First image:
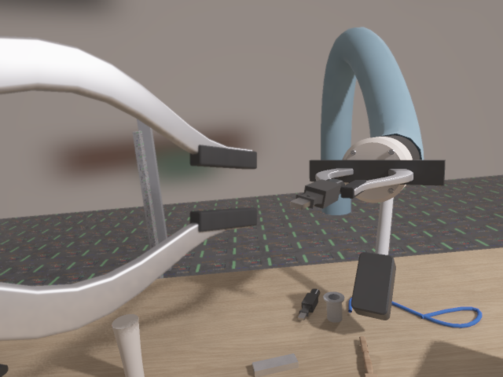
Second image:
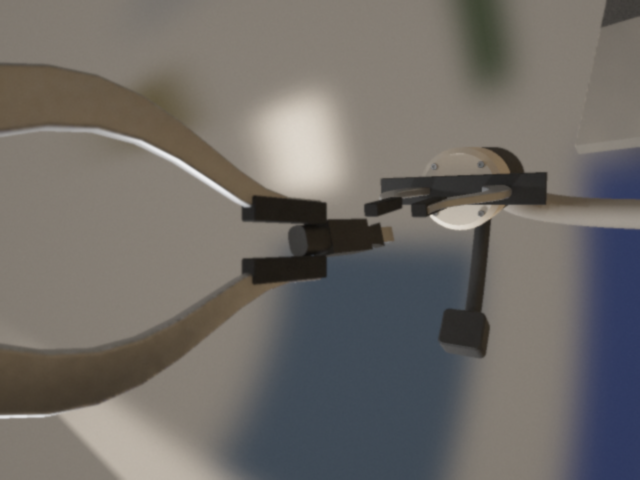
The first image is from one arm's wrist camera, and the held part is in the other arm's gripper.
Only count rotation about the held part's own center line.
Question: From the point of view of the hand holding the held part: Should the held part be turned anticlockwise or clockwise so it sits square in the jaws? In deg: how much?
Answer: 11.9° clockwise

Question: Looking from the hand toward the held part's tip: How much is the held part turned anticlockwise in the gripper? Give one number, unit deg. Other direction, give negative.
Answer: +11.9
